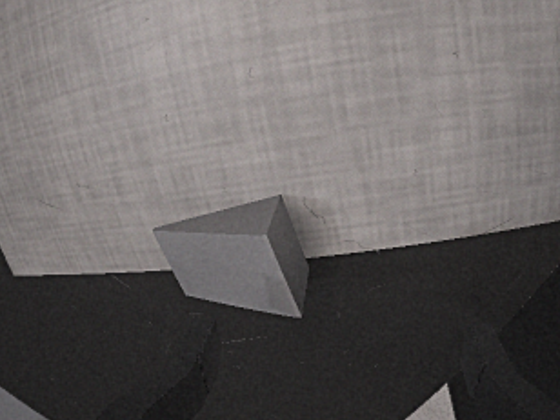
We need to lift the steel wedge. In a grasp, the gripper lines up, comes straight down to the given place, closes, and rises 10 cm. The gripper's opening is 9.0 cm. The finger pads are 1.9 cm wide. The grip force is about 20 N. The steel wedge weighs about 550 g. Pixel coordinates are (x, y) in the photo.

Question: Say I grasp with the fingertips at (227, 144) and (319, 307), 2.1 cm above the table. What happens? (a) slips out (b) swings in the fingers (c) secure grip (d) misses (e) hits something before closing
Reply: c
